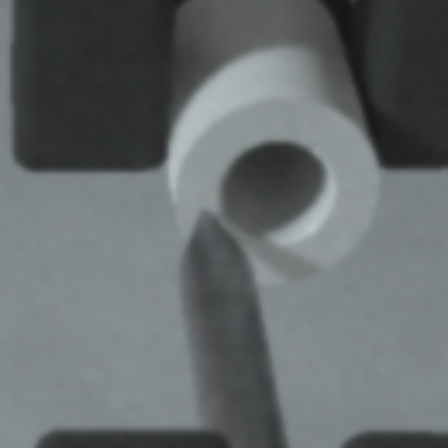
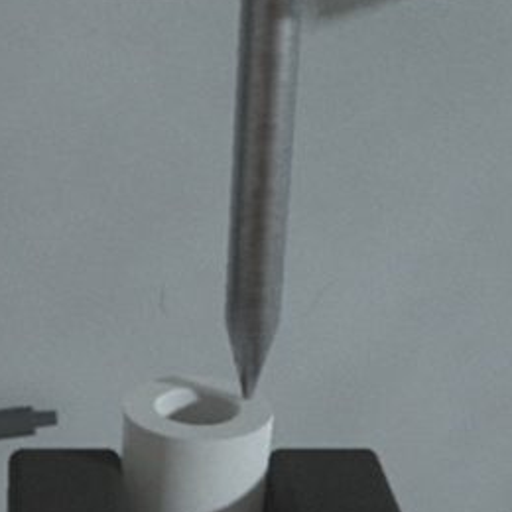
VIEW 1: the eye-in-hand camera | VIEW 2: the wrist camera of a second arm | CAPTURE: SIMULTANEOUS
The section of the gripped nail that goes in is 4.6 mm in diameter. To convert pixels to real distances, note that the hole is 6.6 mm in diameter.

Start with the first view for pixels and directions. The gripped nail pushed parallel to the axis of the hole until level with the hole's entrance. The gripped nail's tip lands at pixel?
x=204, y=212

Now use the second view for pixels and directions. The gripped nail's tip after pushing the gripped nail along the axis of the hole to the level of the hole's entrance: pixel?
x=247, y=400

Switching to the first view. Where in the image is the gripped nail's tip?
x=204, y=213

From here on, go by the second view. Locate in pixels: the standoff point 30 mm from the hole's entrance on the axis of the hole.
x=226, y=28

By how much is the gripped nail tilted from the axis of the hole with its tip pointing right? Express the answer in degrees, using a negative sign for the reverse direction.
2

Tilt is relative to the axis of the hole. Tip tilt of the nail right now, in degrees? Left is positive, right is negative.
-2°

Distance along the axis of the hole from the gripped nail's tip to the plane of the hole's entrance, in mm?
0.2 mm

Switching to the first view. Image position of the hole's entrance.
x=276, y=193

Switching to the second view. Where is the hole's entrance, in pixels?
x=197, y=406

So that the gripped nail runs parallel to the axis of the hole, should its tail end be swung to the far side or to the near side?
near side

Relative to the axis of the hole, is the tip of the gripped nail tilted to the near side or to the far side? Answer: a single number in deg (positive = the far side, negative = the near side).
-4

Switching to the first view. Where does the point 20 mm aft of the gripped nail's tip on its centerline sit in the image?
x=238, y=407

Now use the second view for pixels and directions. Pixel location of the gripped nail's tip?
x=247, y=398

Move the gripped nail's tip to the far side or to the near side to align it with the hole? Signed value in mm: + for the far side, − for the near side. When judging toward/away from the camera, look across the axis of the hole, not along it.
-1.9

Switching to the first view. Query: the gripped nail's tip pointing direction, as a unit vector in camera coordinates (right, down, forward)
[-0.01, -0.68, 0.74]

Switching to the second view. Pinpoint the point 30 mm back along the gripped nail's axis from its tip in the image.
x=270, y=17

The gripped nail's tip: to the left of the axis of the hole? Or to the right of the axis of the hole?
right

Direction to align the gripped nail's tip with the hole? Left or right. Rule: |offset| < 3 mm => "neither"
left
